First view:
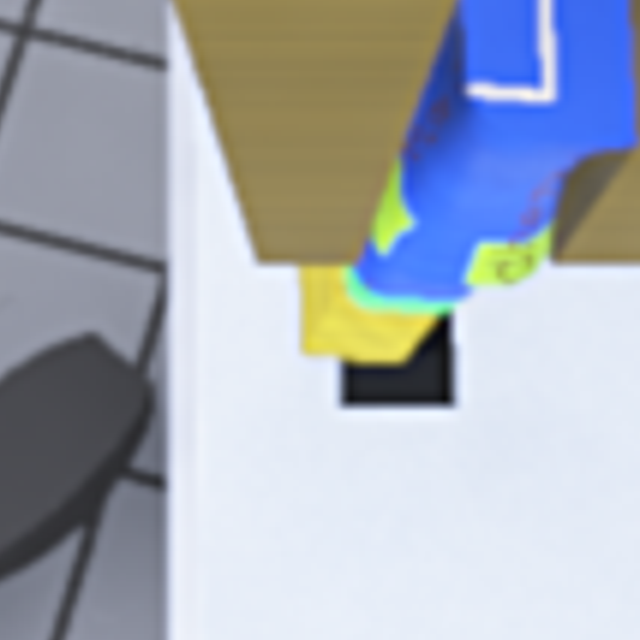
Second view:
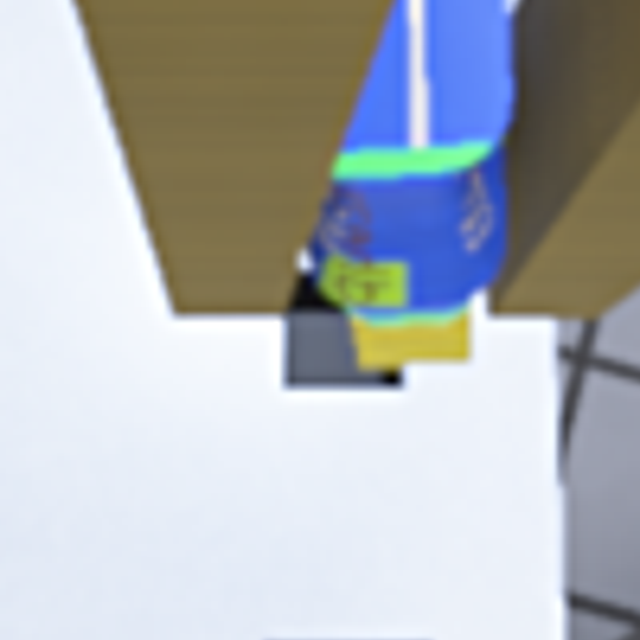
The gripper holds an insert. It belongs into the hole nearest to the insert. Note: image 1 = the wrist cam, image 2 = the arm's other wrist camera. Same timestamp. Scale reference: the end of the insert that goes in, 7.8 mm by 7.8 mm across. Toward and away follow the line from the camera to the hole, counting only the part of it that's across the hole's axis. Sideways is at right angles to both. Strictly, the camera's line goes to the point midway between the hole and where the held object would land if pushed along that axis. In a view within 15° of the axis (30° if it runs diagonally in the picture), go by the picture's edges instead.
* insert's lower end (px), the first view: (347, 312)
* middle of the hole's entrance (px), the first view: (396, 353)
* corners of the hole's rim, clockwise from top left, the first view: (338, 301), (452, 300), (456, 405), (340, 406)
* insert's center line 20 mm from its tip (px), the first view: (419, 204)
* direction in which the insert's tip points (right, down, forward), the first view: [-0.16, 0.23, 0.96]
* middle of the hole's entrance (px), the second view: (343, 328)
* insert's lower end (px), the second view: (414, 314)
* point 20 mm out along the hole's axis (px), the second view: (386, 238)
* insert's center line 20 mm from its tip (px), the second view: (407, 210)
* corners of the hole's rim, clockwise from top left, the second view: (282, 269), (403, 270), (405, 387), (283, 386)
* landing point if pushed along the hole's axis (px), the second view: (400, 339)
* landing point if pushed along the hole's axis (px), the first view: (343, 344)
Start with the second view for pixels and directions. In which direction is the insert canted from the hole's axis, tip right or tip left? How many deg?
10 degrees right
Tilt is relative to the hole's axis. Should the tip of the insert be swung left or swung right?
It should be swung left.
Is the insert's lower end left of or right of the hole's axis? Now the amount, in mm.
4.1 mm right
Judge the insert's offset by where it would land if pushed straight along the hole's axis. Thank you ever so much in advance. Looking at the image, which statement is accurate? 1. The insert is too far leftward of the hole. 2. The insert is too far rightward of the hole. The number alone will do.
2
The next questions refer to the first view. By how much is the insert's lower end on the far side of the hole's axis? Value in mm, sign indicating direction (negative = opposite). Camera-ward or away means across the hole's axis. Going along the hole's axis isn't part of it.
+0.1
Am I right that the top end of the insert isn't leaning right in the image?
No
